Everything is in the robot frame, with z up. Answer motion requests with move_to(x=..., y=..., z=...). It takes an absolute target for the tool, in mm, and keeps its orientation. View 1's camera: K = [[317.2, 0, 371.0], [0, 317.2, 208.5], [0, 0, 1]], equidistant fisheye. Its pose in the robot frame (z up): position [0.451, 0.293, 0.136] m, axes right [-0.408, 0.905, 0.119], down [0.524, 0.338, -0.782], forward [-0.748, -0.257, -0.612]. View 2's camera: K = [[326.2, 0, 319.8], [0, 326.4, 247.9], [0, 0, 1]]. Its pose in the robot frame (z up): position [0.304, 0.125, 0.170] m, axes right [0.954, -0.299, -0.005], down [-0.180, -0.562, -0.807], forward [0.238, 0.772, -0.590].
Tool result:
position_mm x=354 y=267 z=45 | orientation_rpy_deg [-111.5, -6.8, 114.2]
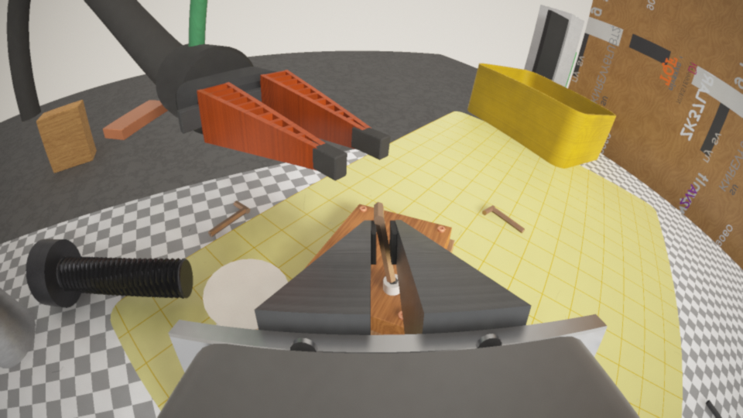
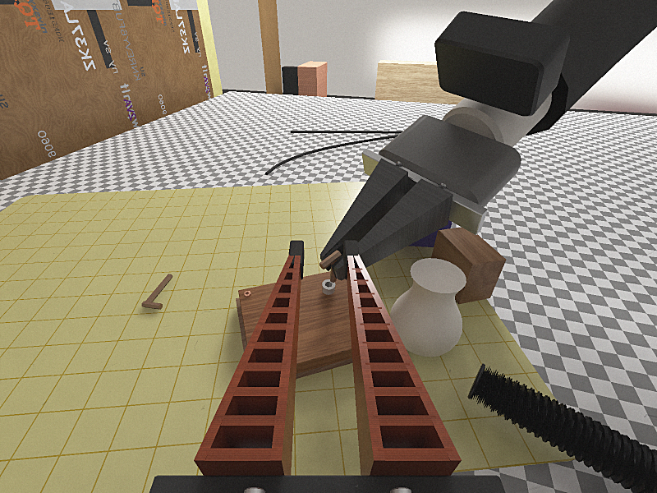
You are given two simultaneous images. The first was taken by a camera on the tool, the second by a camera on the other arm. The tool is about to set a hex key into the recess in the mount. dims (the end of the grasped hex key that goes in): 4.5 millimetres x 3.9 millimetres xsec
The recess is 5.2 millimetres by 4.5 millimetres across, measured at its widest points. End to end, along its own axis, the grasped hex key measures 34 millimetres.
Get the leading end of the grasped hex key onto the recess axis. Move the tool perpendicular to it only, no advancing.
move_to(x=351, y=267, z=45)

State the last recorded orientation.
[-111.5, -6.8, 114.2]
